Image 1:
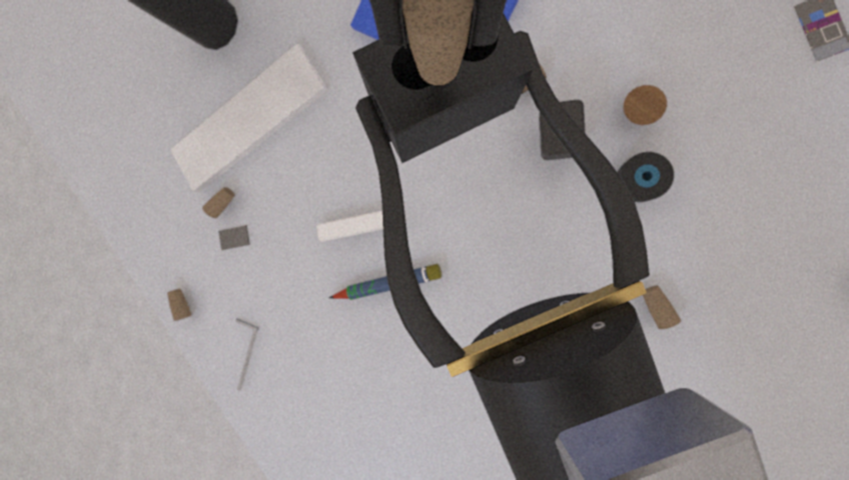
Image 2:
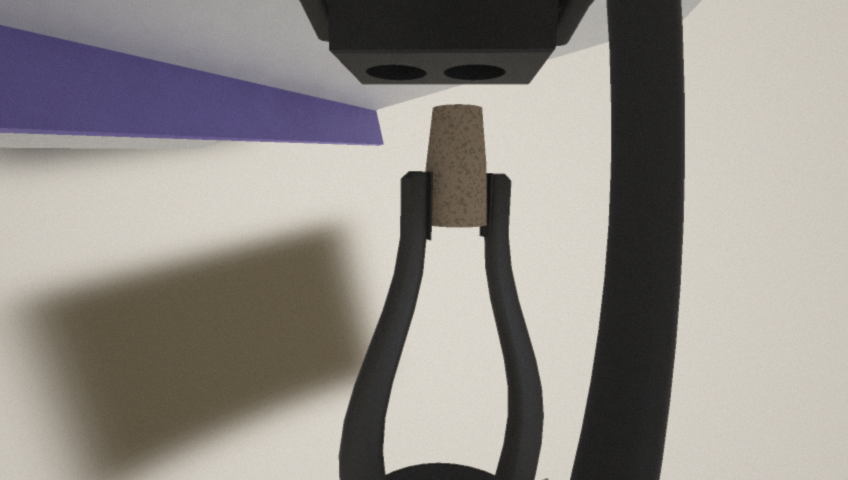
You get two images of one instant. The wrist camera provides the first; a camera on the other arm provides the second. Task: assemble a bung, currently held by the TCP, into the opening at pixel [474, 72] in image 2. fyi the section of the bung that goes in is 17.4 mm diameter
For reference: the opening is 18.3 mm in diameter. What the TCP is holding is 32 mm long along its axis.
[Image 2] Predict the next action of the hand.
Move the bung 4.5 mm right and 8.9 mm away from the camera. Then guide it straight in.
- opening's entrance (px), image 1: (416, 65)
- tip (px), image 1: (438, 65)
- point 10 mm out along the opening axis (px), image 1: (414, 51)
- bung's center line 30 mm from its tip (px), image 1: (437, 8)
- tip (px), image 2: (457, 108)
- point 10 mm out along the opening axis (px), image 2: (473, 108)
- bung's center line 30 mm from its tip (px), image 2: (454, 215)
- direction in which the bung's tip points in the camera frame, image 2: [0.01, -0.99, -0.17]
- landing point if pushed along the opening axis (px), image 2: (458, 64)
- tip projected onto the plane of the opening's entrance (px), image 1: (438, 81)
